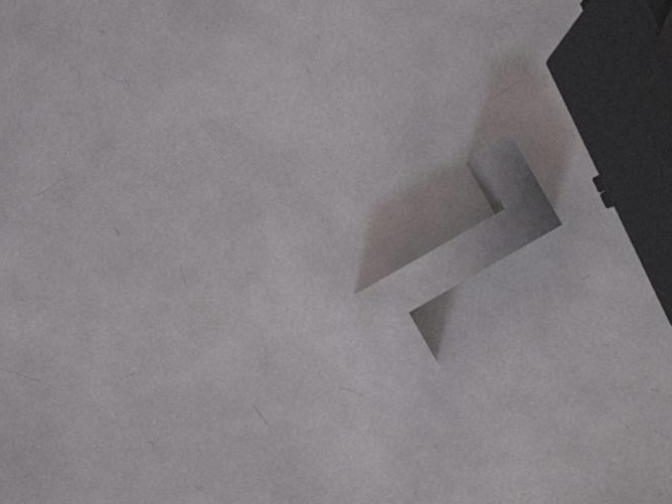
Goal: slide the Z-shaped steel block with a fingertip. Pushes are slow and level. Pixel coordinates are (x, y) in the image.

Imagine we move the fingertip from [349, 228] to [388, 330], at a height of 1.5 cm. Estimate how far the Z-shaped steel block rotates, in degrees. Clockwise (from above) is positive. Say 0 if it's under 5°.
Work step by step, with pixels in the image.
In the image, it goes mostly down.
The center of mass is at [453, 261].
The push's line passes left of the center of mass.
Pushing down, left of the center of mass, turns it counterclockwise.
Answer: -24
